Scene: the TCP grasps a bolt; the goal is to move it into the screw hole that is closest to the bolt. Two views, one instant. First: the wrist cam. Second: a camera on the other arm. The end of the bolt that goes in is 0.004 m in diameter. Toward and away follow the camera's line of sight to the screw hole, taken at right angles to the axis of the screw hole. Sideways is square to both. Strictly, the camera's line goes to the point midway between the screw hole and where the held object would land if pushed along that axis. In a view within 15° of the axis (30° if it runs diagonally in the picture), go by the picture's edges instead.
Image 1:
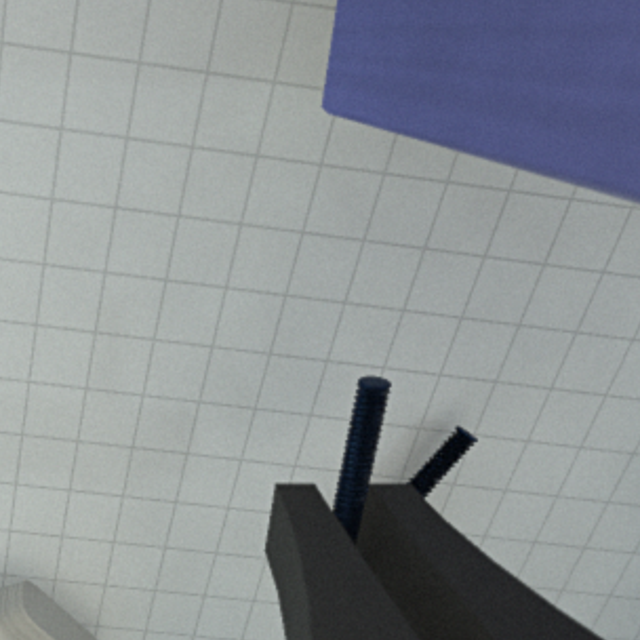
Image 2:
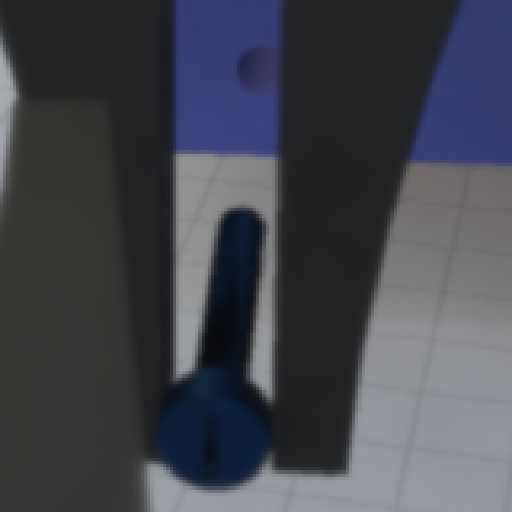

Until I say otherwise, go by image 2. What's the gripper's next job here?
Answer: It's lined up and straight, so push it straight in.
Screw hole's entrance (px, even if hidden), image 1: (429, 120)
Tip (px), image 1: (374, 381)
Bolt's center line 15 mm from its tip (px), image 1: (351, 491)
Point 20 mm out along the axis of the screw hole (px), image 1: (389, 311)
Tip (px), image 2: (241, 227)
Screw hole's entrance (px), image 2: (263, 70)
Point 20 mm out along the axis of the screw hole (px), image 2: (249, 176)
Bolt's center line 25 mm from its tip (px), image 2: (216, 411)
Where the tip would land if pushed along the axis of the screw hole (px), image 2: (262, 70)
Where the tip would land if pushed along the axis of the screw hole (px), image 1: (428, 120)
